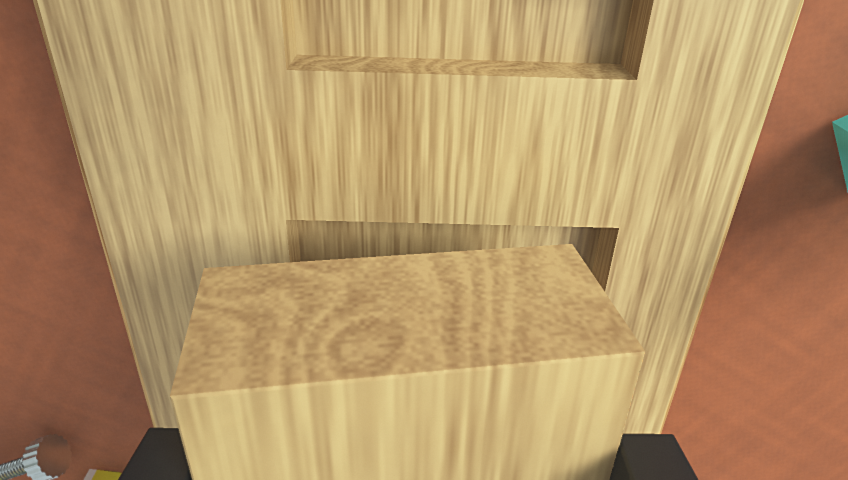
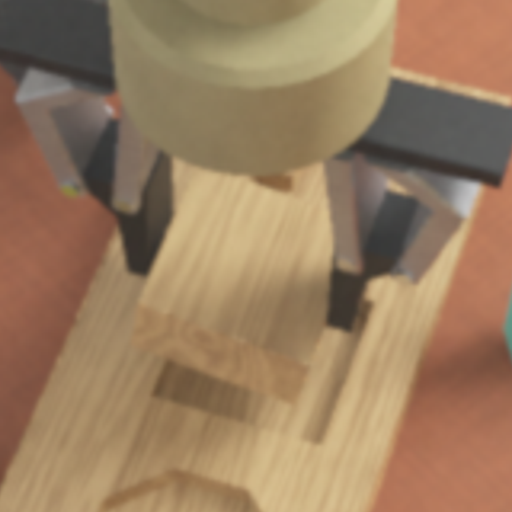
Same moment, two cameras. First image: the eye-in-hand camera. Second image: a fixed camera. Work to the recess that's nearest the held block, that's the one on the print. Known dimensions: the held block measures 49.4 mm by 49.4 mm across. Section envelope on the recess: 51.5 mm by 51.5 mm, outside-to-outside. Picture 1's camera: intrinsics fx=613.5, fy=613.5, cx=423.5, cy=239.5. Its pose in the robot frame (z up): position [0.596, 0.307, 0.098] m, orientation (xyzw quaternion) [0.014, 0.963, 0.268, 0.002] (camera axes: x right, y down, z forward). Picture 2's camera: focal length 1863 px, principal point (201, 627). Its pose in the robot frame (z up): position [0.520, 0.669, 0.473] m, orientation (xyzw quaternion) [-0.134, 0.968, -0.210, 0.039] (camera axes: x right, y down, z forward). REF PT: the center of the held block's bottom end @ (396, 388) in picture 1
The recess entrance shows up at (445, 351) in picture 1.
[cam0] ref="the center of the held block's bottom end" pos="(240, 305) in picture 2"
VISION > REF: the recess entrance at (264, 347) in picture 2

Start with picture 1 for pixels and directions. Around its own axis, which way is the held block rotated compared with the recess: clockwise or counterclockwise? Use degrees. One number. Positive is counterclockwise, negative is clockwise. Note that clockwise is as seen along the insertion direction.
0.5

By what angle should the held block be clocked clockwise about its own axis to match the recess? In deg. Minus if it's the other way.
0.5

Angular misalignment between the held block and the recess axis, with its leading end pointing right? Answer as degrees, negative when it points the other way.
-8.7

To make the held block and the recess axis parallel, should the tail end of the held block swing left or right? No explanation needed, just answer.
Left

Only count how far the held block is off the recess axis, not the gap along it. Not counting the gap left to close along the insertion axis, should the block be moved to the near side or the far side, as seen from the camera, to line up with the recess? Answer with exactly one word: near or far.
far

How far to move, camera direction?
3.6 mm away from the camera.
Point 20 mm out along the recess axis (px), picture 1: (449, 441)
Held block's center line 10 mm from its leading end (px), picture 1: (404, 439)
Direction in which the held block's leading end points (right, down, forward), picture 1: [-0.15, -0.52, 0.84]
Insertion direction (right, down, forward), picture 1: [0.00, -0.52, 0.86]
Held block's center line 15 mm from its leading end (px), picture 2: (248, 277)
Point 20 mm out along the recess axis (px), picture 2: (264, 308)
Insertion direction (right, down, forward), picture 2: [0.02, 0.42, 0.91]
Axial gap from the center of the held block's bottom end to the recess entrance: 12.7 mm
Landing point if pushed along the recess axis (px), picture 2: (240, 330)
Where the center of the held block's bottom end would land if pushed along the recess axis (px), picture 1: (398, 335)

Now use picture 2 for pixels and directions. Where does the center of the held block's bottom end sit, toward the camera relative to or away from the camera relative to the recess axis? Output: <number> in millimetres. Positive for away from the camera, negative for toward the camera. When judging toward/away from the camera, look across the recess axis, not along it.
5.8

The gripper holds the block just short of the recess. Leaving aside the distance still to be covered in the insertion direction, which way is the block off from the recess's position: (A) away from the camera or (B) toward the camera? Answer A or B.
A
